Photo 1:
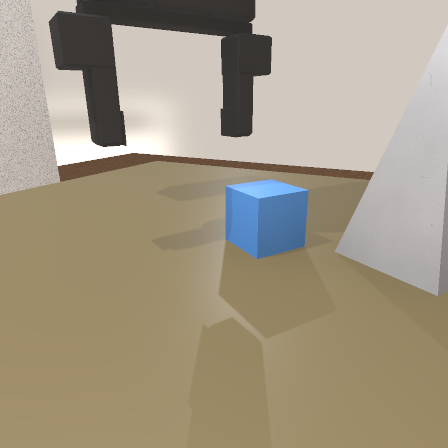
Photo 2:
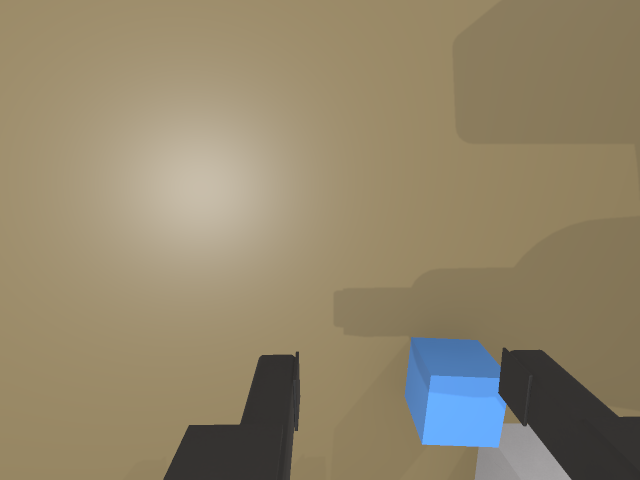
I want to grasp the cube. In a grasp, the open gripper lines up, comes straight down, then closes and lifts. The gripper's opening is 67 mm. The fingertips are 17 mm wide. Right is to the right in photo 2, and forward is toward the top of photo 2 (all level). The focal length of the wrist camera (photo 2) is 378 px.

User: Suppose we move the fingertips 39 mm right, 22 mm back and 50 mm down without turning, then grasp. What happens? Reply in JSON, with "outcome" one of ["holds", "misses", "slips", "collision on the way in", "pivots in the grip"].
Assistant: {"outcome": "holds"}
